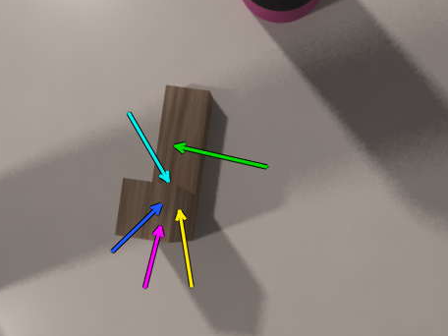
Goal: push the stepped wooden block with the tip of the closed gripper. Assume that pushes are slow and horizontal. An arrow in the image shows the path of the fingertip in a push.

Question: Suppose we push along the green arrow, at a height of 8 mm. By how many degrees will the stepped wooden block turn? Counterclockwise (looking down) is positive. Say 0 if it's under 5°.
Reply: 33
